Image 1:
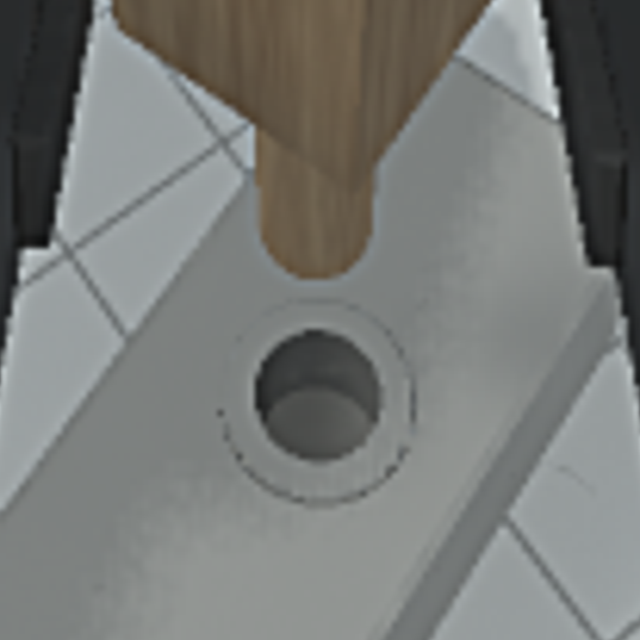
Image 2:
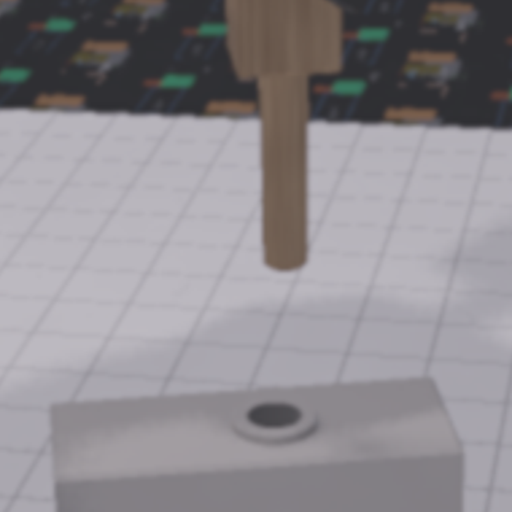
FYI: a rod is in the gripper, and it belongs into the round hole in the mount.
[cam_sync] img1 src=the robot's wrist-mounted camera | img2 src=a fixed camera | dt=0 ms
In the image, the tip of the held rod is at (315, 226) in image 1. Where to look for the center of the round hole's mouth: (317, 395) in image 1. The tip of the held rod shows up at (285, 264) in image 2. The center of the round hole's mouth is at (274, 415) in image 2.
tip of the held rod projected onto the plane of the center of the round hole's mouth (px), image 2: (287, 409)
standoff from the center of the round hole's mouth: 32.1 mm
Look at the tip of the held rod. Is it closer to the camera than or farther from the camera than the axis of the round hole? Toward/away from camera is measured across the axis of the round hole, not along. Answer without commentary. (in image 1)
farther
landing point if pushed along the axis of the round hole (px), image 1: (314, 352)
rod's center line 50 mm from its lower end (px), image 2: (282, 14)
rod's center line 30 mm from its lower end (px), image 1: (315, 72)
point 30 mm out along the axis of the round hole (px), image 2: (272, 279)
